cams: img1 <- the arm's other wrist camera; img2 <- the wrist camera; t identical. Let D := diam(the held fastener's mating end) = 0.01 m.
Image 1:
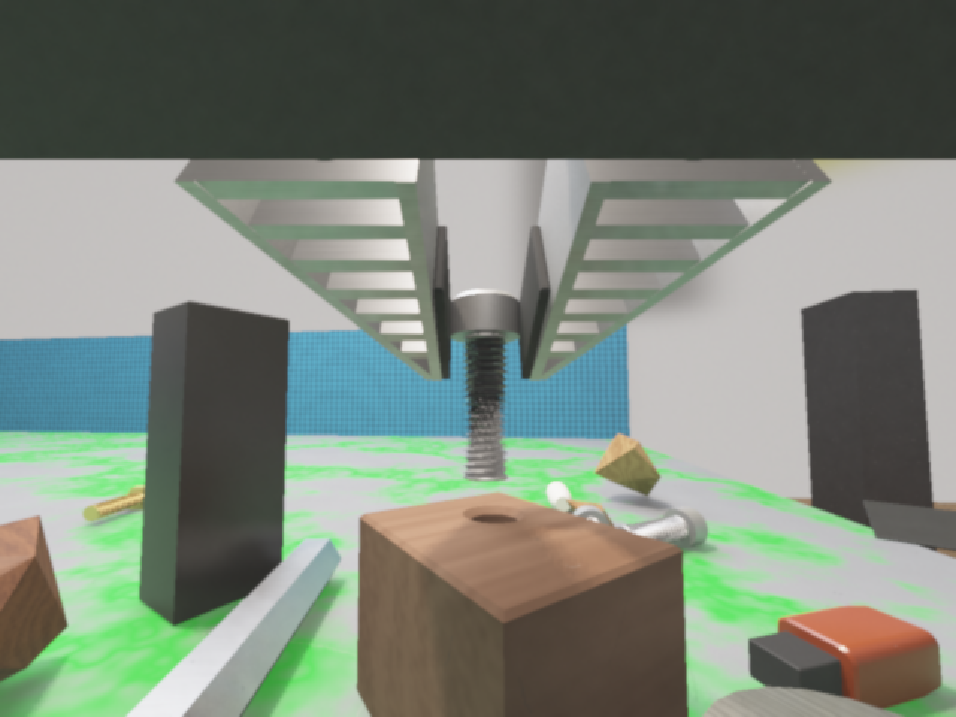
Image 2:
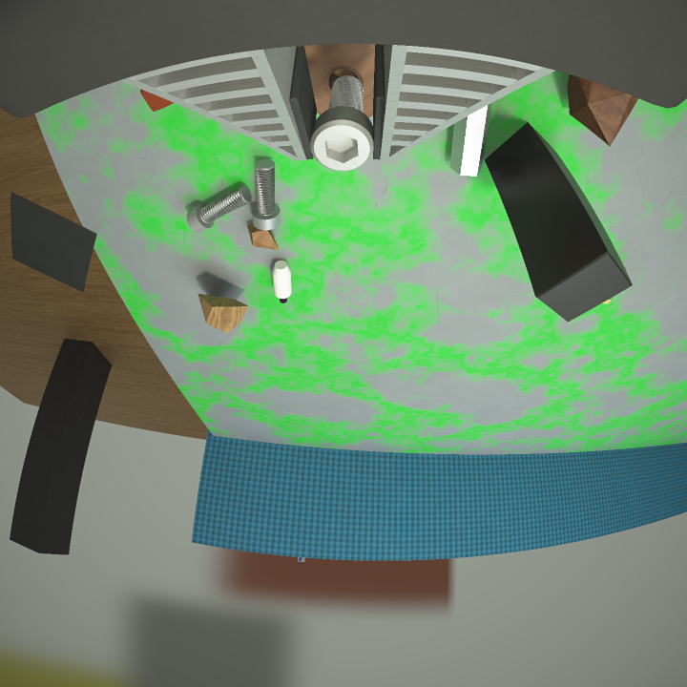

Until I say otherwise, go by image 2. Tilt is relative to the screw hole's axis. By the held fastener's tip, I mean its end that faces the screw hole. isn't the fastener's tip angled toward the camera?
yes
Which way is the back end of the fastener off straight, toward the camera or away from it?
Away from the camera, by 3°.
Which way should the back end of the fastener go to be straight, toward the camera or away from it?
Toward the camera, by 3°.
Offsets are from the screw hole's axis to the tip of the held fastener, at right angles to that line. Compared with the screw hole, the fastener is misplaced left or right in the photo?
Right
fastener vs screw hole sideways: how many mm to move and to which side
1.6 mm, left
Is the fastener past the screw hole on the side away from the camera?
No
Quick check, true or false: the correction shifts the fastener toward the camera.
False
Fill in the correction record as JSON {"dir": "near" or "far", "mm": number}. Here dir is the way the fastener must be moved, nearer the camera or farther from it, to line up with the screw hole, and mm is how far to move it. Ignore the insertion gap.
{"dir": "far", "mm": 1.3}
